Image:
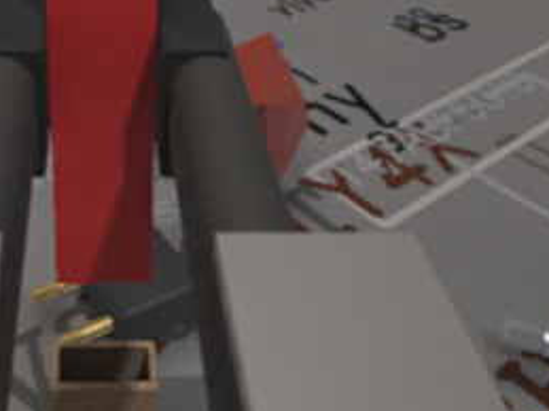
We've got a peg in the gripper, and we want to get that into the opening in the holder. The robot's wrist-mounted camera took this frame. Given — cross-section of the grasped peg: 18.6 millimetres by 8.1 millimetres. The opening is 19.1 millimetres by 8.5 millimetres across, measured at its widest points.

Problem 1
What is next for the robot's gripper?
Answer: It's lined up and straight, so push it straight in.
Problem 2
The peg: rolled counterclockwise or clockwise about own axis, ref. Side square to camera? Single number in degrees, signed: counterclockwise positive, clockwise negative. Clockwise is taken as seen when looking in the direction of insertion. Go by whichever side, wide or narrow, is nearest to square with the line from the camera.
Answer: 0
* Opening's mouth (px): [103, 363]
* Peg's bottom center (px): [103, 267]
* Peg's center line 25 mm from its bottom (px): [102, 162]
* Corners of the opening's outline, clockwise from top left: [59, 346], [148, 346], [150, 381], [57, 382]
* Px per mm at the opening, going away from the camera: 4.2
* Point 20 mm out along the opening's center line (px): [104, 288]
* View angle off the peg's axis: 46°
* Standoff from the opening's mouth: 25.4 mm
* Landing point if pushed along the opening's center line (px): [103, 363]
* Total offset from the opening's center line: 0.1 mm
